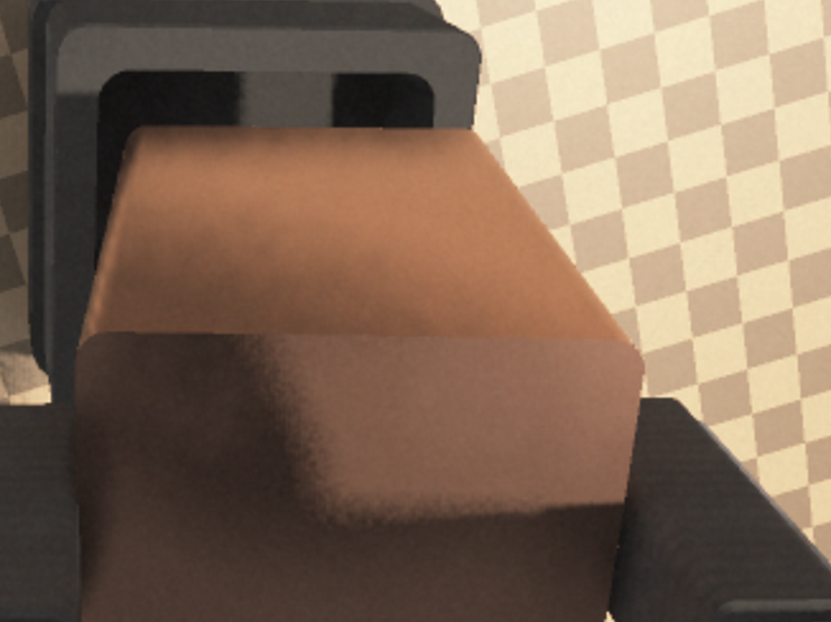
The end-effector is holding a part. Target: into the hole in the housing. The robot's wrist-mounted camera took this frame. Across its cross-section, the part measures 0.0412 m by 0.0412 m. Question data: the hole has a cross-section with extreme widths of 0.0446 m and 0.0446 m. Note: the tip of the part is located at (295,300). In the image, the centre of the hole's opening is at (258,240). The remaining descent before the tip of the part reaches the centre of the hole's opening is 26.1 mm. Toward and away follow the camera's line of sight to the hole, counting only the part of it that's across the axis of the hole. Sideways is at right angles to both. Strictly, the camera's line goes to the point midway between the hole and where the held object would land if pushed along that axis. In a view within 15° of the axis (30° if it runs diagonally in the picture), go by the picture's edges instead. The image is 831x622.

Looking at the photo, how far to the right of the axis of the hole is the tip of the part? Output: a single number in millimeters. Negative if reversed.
0.0
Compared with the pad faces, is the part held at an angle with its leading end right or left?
right
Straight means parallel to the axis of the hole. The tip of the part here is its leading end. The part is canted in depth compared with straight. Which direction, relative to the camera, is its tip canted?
Away from the camera
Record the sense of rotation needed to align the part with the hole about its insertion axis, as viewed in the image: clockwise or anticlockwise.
clockwise
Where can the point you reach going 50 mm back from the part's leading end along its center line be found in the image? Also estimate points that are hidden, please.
(322,466)
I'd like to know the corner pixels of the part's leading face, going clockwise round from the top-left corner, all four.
(125,125), (485,129), (452,460), (125,453)
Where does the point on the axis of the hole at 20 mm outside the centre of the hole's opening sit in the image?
(286,284)
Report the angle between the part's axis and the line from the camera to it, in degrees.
18 degrees
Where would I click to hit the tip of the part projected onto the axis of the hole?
(295,300)
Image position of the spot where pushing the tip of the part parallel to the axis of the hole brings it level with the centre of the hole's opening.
(259,239)
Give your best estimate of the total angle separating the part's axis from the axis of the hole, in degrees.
8 degrees
